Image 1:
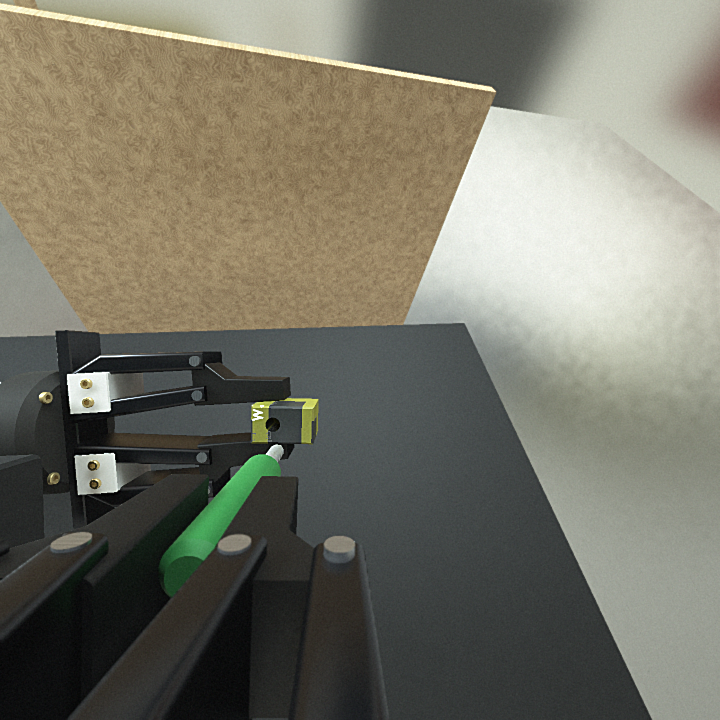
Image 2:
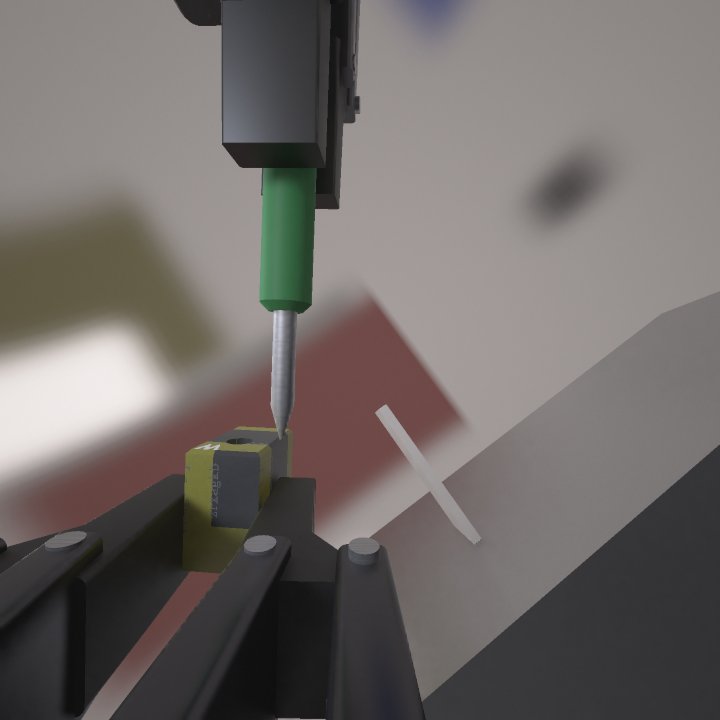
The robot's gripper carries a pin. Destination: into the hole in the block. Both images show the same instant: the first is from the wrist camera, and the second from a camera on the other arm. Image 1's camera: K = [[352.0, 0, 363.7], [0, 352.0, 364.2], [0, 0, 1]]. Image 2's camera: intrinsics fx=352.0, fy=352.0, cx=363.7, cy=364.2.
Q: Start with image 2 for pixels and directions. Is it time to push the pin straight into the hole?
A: Not yet. Move the pin 9.5 mm left. Then slide it straight in.
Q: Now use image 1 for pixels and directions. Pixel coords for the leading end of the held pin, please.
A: (280, 445)
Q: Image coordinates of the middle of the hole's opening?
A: (272, 424)
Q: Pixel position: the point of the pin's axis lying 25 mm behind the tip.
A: (267, 465)
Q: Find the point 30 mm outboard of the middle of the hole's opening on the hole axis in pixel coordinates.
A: (254, 443)
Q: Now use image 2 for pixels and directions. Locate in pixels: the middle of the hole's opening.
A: (239, 441)
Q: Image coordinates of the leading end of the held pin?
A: (281, 439)
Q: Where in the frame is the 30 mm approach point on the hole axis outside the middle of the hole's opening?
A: (244, 314)
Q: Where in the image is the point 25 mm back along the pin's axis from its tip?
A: (284, 336)
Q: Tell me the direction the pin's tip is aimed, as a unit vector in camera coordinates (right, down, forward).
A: [-0.04, 1.00, 0.02]
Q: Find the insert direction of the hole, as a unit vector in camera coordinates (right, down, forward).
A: [-0.04, 1.00, 0.02]
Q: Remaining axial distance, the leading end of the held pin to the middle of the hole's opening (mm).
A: 0.2 mm
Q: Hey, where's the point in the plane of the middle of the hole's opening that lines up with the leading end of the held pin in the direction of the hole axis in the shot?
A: (281, 439)
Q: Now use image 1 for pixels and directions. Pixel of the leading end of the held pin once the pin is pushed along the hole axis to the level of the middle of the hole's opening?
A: (280, 445)
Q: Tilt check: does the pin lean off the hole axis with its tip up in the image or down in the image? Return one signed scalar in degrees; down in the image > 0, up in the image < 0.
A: 0
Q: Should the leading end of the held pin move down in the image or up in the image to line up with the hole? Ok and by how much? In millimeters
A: 9.0 mm up
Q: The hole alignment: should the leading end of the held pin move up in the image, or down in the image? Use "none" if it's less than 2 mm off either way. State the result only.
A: Up
